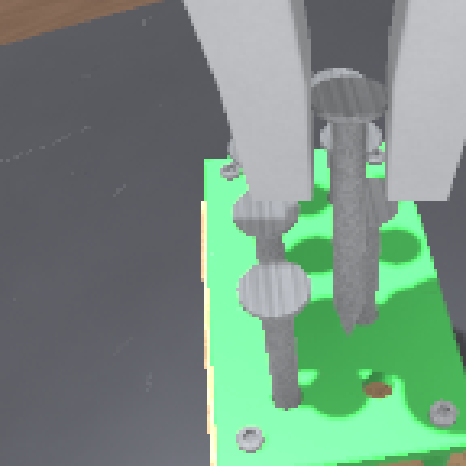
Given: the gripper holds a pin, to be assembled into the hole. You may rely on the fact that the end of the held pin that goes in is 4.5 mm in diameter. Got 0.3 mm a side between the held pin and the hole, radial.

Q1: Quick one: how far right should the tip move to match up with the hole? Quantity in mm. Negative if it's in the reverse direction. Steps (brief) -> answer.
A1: Tip at (348, 334), hole at (378, 385)
Gap along the axis ≈ 9.6 mm
Pushed straight in, it lands at (348, 369)
Its miss has a component of 30.6 px left
Scale that way ≈ 6.21 px/mm
Offset = 30.6 / 6.21 = 4.9 mm
Answer: 4.9

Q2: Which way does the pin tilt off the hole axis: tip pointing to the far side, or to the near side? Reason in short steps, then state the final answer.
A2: If it were straight, the pin would be seen about 36° from end-on
It's seen about 43° from end-on
Its back end leans 43 - 36 = 7° to the far side, so its tip points to the near side
Answer: Near side

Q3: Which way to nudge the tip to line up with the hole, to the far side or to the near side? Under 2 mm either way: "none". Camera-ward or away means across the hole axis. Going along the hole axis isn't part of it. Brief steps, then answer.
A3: Tip at (348, 334), hole at (378, 385)
Gap along the axis ≈ 9.6 mm
Pushed straight in, it lands at (348, 369)
Its miss has a component of 15.6 px to the far side
Scale that way ≈ 5.16 px/mm
Offset = 15.6 / 5.16 = 3.0 mm
Answer: Near side

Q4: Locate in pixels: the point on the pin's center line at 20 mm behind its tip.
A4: (348, 232)

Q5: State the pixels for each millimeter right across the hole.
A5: 6.2

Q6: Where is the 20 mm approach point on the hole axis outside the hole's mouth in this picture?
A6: (382, 308)

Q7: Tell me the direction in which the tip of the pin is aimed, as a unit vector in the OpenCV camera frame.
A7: [0.00, 0.78, 0.63]
